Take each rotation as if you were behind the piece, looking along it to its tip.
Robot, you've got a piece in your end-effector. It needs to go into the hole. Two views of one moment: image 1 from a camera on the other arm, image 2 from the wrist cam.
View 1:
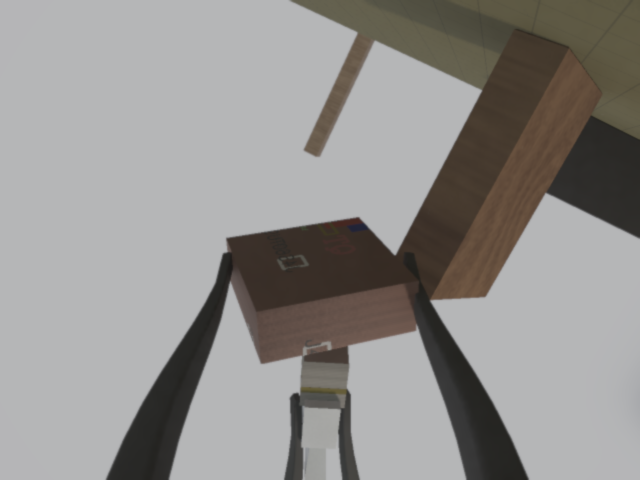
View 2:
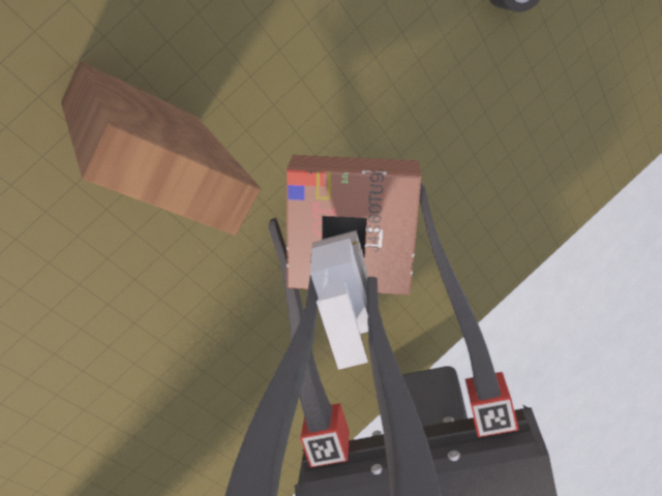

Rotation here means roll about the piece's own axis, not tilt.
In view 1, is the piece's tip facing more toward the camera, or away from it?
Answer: toward

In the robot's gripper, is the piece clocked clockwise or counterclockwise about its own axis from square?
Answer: counterclockwise
